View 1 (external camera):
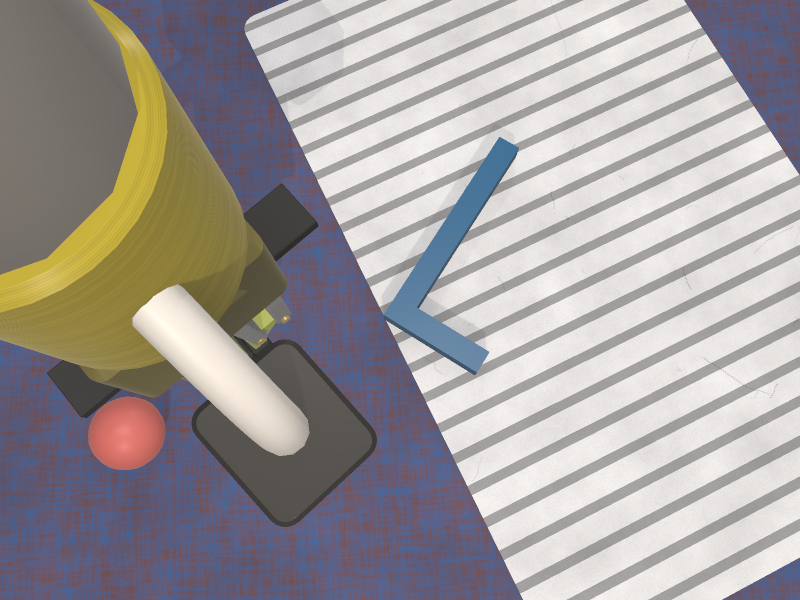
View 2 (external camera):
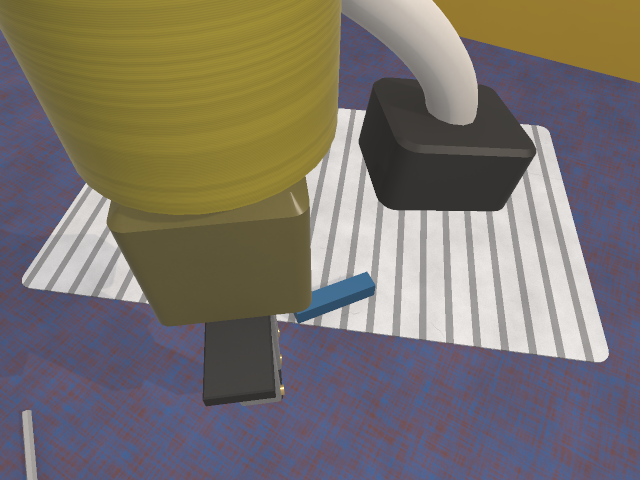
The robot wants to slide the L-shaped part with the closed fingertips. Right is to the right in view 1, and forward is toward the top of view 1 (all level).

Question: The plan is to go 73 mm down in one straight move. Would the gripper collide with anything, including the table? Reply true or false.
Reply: true
